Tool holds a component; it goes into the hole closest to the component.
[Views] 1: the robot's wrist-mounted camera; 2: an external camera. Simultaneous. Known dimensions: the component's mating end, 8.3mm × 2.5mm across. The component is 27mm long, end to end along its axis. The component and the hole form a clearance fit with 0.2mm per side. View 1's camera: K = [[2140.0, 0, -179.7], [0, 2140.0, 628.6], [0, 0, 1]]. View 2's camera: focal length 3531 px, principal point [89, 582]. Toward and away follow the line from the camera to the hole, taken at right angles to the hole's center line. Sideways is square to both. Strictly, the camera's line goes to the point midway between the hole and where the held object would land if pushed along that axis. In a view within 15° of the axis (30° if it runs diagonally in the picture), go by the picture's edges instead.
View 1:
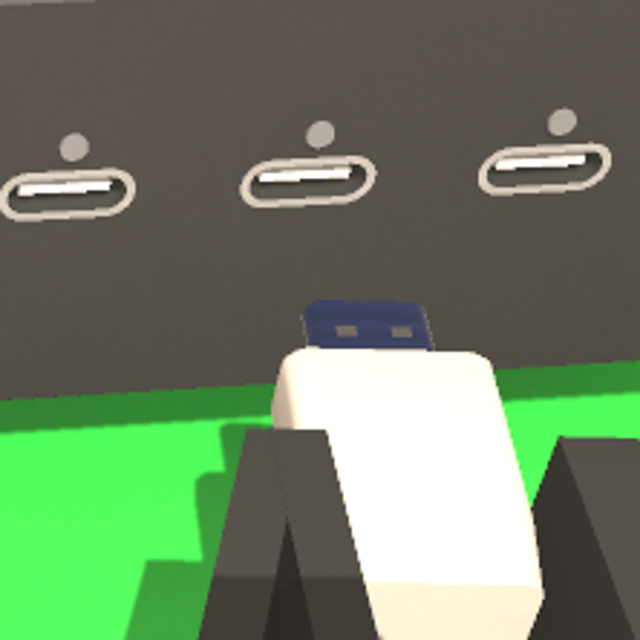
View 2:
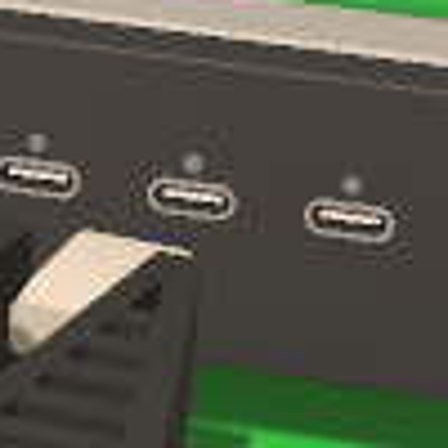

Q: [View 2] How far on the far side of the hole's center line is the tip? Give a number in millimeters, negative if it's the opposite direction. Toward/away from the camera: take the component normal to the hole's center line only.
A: -0.7
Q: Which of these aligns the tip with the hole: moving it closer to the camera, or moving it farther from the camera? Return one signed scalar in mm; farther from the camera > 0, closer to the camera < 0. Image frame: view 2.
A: 0.7
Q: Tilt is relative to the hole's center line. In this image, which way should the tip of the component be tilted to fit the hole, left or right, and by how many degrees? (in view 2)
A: Left, 7 degrees
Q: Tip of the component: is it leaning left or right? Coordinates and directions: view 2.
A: Right.
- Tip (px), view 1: [362, 313]
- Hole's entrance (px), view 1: [308, 181]
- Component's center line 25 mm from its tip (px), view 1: [423, 587]
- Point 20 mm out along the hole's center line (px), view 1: [385, 366]
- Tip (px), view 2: [157, 242]
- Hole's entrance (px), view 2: [191, 198]
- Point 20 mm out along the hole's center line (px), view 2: [153, 266]
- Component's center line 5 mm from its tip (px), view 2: [141, 258]
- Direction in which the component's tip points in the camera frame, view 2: [0.35, -0.43, 0.83]
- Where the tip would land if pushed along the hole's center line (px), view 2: [187, 189]
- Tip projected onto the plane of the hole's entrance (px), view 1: [303, 170]
